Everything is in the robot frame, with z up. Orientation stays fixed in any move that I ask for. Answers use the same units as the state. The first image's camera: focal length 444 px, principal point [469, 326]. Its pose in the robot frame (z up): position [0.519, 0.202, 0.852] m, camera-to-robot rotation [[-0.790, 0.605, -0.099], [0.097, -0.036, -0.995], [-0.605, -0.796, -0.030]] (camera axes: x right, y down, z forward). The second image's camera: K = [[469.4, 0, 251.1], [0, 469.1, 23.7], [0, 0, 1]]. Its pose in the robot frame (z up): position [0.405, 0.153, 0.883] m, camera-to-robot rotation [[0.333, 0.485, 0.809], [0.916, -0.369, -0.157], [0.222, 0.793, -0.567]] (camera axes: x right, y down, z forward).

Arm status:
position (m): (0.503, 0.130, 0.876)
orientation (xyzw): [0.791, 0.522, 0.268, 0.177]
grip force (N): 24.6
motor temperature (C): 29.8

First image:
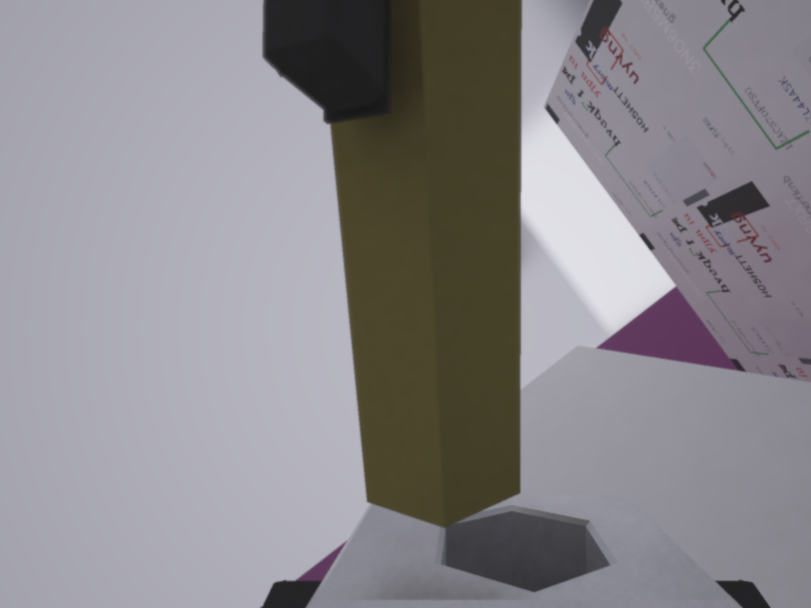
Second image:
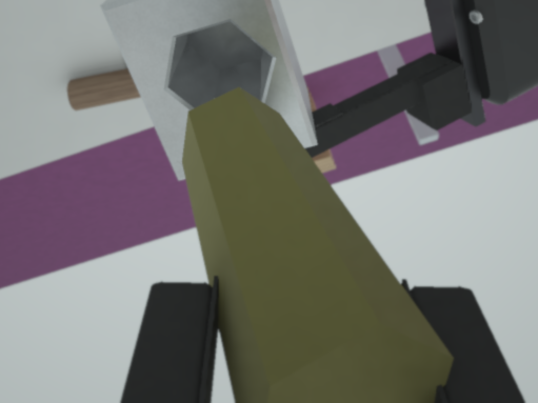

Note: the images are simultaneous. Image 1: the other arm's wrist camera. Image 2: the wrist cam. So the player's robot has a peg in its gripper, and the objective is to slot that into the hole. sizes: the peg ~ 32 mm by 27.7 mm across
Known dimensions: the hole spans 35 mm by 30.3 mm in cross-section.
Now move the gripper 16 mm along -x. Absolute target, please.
(0.487, 0.130, 0.876)
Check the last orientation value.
[0.791, 0.522, 0.268, 0.177]
